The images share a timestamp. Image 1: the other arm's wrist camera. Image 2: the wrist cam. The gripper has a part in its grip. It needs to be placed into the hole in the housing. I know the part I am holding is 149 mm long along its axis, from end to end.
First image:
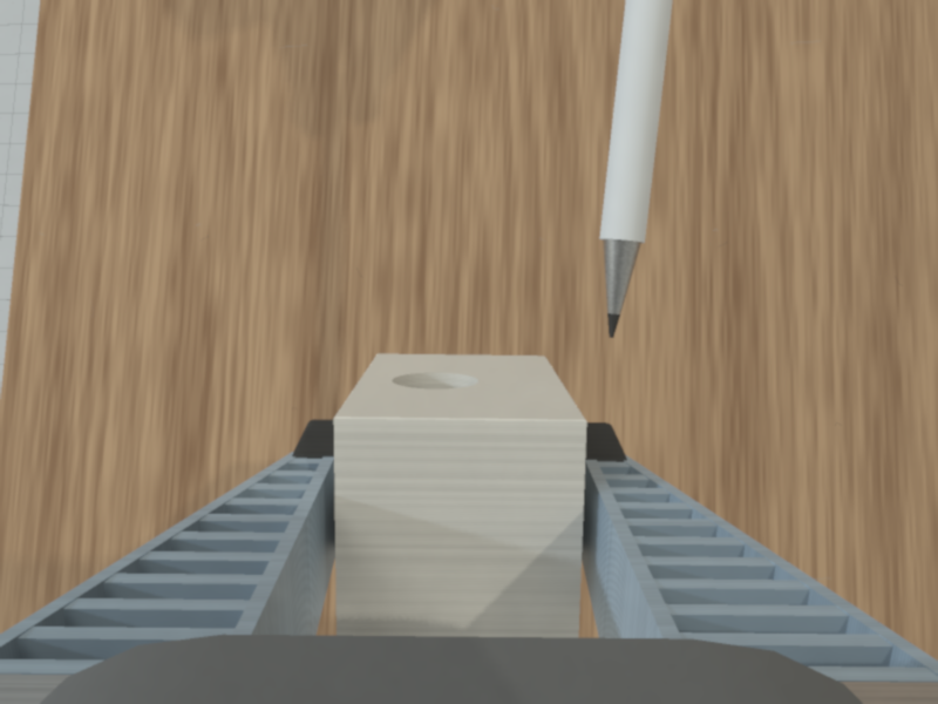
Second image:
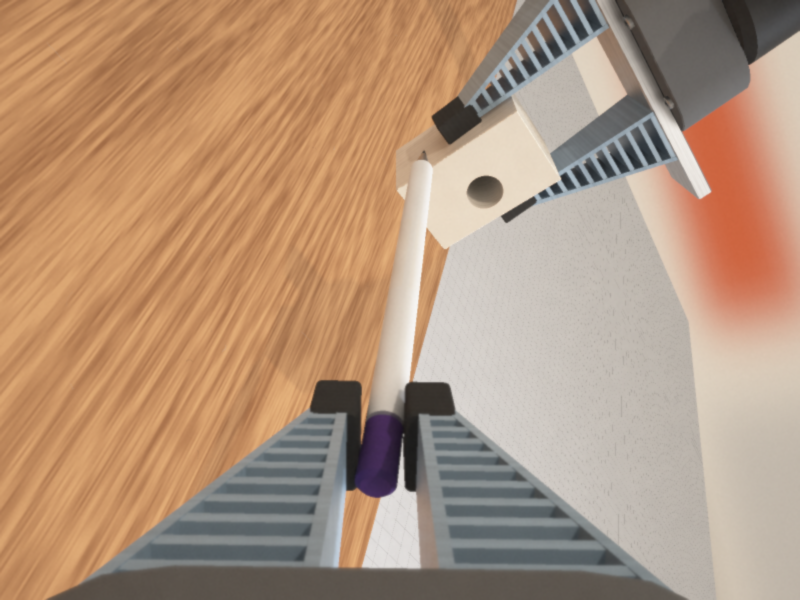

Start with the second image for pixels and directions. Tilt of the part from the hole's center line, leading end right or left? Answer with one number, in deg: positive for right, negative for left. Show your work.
Leading end at (424,151)
50 mm back along its center line: (414,217)
If it were straight, that would be at (429,223)
The difference has a component of 14.0 px left
At about 3.45 px/mm, that's 14.0 / 3.45 = 4.1 mm
Its back end leans asin(4.1 / 50) = 5° that way, so its leading end points right
Answer: 5

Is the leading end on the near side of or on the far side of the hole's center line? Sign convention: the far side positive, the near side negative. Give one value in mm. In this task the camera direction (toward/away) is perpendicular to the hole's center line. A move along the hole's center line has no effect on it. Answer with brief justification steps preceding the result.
The second image: leading end at (424,151), hole at (485,192)
The first image: leading end at (611,337), hole at (435,380)
Let g be the gap along the axis, d the offset away from the second image's camera, and s the offset to the right in the second image
s ≈ -19.3 mm
In the second image it looks -18.8 mm out along the axis: 0.47 g + 0.88 d + 0.07 s = -18.8
In the first image it looks 7.4 mm out along the axis: 0.98 g + 0.08 d - 0.17 s = 7.4
Solving: g = 6.1 mm, d = -23.1 mm
Answer: -23.1

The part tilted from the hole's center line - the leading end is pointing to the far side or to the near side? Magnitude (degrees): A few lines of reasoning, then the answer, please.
Leading end at (424,151)
50 mm back along its center line: (414,217)
If it were straight, that would be at (429,223)
The difference has a component of 7.6 px to the near side
At about 3.02 px/mm, that's 7.6 / 3.02 = 2.5 mm
Its back end leans asin(2.5 / 50) = 3° that way, so its leading end points to the far side
Answer: far side, 3°

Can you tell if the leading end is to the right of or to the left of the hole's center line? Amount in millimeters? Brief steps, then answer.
Leading end at (424,151), hole at (485,192)
Gap along the axis ≈ 6.2 mm
Pushed straight in, it lands at (423,144)
Its miss has a component of 53.1 px left
Scale that way ≈ 2.75 px/mm
Offset = 53.1 / 2.75 = 19.3 mm
Answer: left, 19.3 mm
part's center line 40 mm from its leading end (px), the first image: (638,93)
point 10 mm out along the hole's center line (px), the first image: (435,317)
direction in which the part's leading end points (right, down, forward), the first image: [-0.09, 0.99, 0.10]
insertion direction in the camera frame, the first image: [-0.01, 0.99, 0.15]
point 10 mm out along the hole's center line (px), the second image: (487,205)
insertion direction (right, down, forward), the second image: [0.00, -0.59, 0.81]
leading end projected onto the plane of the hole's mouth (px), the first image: (609,373)
